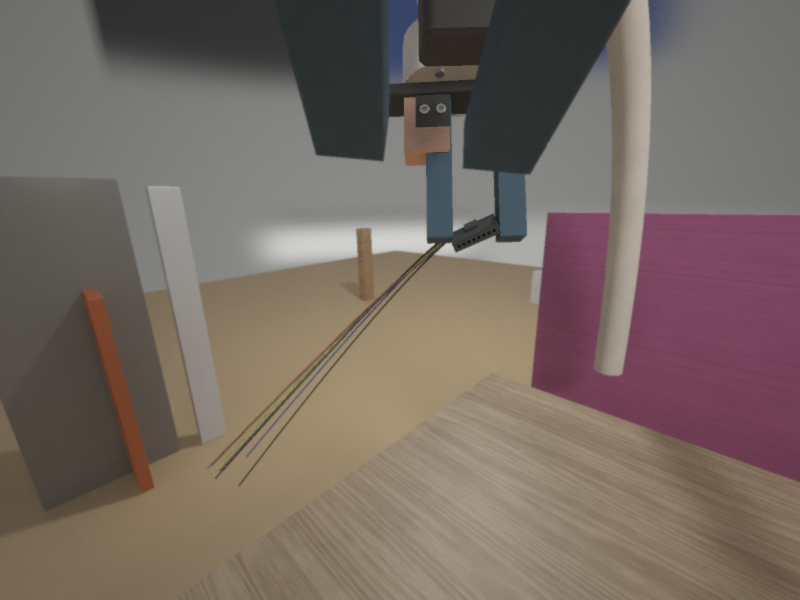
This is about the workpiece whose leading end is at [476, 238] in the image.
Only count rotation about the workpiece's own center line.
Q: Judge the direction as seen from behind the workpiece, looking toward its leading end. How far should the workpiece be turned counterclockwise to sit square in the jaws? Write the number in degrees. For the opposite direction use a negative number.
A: 25
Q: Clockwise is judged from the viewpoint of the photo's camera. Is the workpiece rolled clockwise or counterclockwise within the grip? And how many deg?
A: counterclockwise, 25 degrees
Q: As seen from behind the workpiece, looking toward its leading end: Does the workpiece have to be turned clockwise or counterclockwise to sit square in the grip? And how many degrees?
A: counterclockwise, 25 degrees
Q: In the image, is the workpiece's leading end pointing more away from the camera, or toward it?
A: toward
